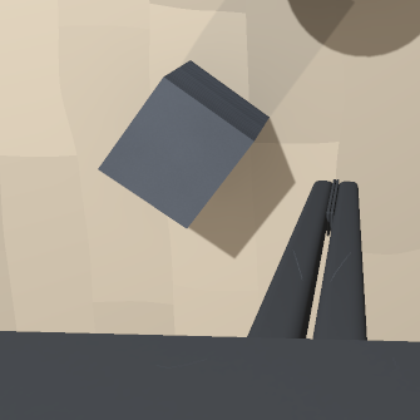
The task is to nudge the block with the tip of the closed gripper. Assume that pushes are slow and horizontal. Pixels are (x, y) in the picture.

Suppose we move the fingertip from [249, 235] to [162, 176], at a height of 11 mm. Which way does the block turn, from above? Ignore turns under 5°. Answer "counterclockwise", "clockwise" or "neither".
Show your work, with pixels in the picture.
In the picture, it goes mostly left.
The center of mass is at [188, 141]. Projected to the push's height, it's at [192, 137].
The push's line passes below the center of mass.
Pushing left, below the center of mass, turns it clockwise.
Answer: clockwise
